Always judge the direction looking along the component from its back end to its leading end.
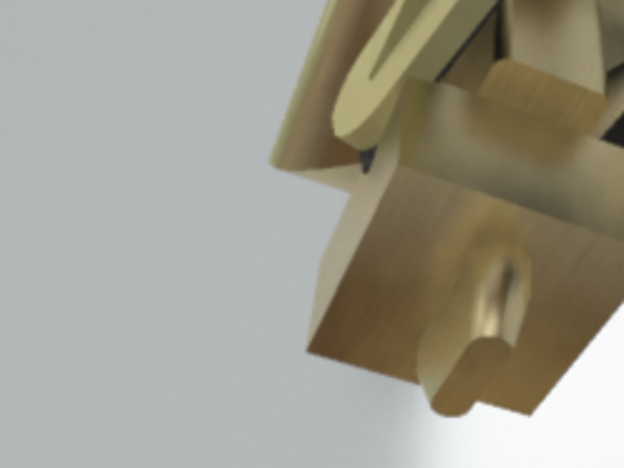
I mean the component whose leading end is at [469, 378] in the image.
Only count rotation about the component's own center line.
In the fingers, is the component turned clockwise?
yes
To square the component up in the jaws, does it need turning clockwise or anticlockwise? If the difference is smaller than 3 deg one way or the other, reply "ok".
anticlockwise
